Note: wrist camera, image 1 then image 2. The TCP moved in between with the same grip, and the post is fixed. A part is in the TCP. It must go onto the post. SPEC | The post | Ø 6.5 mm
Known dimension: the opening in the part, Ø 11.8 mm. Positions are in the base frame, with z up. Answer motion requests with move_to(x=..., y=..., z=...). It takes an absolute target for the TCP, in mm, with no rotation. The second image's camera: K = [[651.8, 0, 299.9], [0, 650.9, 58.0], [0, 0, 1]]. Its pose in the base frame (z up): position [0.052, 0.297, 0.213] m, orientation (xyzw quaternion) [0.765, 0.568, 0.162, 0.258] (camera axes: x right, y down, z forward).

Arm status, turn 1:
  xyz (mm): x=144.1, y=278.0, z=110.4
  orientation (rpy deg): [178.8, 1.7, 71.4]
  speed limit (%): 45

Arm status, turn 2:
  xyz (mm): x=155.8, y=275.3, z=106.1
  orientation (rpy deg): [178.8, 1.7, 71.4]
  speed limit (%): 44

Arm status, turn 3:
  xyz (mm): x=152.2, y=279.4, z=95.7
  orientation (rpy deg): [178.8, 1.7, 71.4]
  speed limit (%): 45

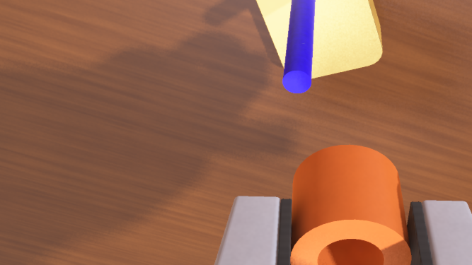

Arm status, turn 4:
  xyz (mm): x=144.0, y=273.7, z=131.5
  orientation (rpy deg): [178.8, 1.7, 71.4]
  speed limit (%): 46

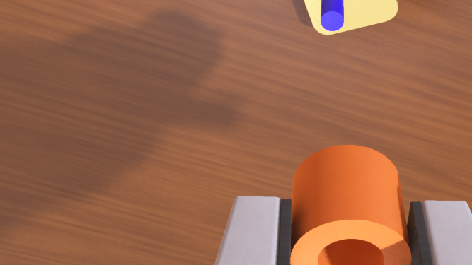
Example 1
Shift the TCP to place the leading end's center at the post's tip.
move_to(x=142.4, y=271.0, z=71.5)
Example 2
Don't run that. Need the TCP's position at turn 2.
x=155.8, y=275.3, z=106.1
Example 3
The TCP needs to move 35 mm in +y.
move_to(x=144.0, y=308.7, z=131.5)
